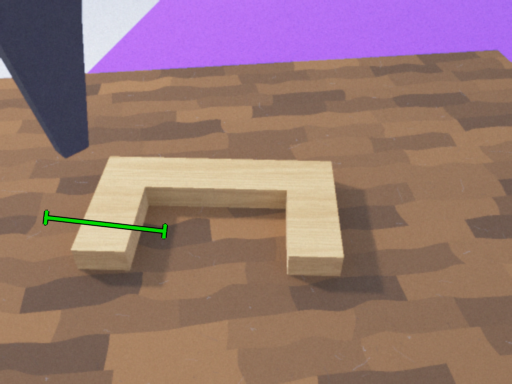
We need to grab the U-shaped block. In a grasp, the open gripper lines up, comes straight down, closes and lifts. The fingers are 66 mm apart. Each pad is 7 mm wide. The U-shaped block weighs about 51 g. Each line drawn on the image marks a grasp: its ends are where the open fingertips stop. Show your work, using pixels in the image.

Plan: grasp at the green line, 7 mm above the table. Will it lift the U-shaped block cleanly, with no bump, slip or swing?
Open fingertips: [45, 217] and [164, 231]
Way in: clear.
The fingers overlap it by 7 mm from their tips.
Width at the pads: 26 mm
Once gripped, the pads press on it about 5° from head-on.
Weight: about 51 g
Center of mass: [216, 200], 57 mm horizontally from the middle of where it's gripped
The pads can hold that.
Answer: Yes.
